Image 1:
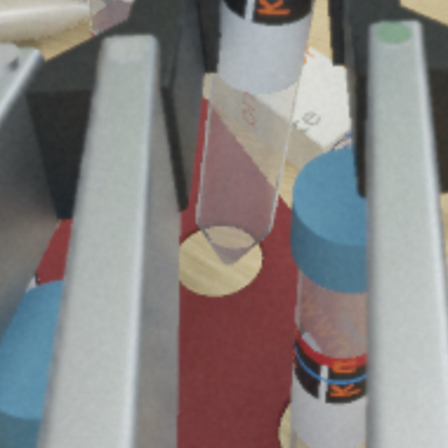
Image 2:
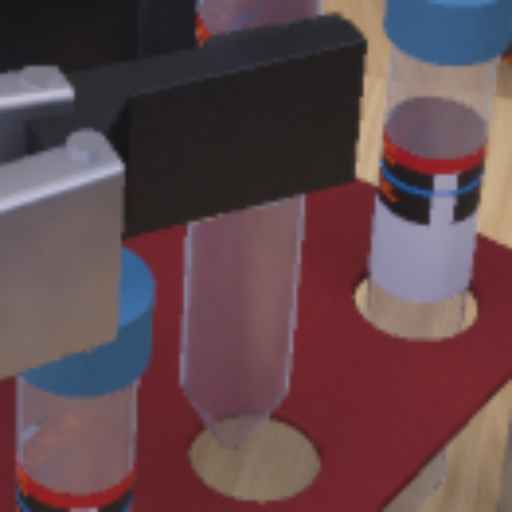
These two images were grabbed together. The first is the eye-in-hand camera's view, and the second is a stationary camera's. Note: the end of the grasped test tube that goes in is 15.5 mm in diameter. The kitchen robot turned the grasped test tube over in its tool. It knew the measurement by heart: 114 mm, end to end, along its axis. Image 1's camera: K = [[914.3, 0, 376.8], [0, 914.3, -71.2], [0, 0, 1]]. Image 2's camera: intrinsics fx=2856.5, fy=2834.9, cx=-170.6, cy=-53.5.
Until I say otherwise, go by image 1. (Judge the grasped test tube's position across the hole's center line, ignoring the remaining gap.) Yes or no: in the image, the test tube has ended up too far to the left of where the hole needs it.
No
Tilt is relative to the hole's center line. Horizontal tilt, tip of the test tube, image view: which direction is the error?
Left
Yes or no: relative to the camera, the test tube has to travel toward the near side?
No
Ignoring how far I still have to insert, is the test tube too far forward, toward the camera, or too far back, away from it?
It's too far forward.
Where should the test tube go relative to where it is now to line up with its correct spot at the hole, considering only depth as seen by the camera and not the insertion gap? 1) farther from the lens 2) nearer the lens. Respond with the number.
1
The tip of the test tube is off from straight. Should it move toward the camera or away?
toward
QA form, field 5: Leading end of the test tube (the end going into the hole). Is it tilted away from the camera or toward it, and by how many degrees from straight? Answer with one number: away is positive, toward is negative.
3°
